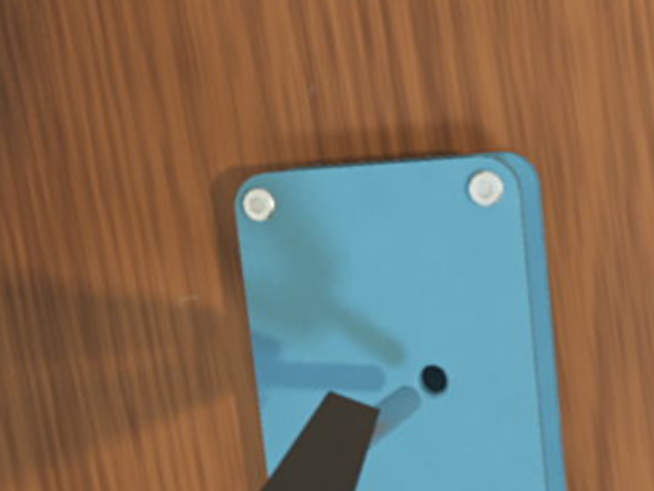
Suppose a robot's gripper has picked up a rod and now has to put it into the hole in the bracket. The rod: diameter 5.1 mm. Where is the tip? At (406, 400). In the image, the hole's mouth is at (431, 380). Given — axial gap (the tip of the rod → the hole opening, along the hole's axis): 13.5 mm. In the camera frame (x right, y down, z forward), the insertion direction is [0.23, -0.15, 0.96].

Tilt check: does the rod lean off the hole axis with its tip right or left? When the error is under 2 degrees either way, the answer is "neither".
neither
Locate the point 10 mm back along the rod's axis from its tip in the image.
(385, 416)
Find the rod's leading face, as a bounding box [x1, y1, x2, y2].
[392, 385, 421, 414]
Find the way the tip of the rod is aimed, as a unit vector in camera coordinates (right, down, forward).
[0.23, -0.15, 0.96]
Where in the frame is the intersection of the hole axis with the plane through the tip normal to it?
(405, 400)
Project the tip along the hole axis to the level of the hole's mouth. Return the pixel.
(432, 380)
